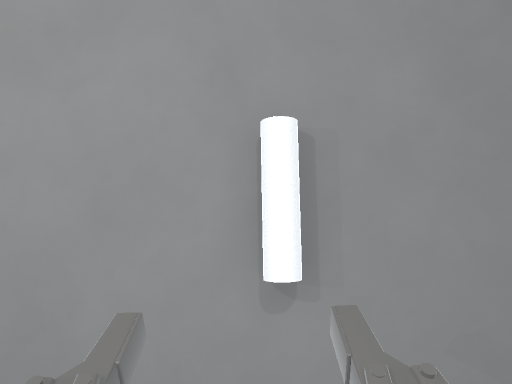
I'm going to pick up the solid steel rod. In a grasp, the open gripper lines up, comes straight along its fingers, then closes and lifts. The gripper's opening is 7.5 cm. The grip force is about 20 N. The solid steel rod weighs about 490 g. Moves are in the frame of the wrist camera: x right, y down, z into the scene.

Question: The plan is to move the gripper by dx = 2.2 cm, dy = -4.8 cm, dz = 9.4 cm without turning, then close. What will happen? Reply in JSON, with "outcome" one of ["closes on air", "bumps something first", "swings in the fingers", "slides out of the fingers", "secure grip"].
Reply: {"outcome": "slides out of the fingers"}
